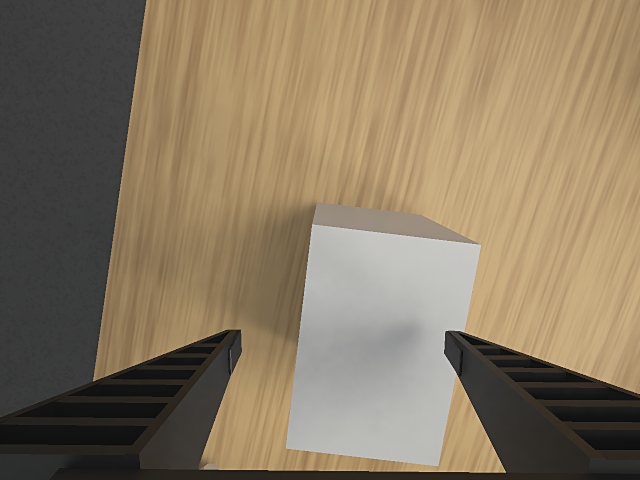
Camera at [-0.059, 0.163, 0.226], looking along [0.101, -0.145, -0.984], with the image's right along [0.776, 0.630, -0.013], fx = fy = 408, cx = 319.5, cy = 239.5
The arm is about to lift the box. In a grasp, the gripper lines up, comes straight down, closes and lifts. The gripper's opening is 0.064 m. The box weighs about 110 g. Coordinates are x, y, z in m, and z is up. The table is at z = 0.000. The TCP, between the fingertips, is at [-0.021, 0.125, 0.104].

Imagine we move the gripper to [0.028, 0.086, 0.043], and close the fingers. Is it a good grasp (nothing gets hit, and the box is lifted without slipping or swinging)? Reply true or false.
false

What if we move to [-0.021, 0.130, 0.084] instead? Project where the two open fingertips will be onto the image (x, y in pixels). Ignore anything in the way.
[261, 307] and [438, 307]

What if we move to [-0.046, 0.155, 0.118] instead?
[223, 222] and [464, 223]

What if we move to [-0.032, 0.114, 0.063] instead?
[224, 300] and [377, 300]

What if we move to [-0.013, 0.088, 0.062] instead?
[223, 373] and [371, 374]

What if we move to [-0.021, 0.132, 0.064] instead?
[272, 286] and [427, 287]

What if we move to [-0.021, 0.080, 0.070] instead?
[192, 385] and [347, 386]

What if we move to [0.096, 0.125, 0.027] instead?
[445, 410] and [566, 411]
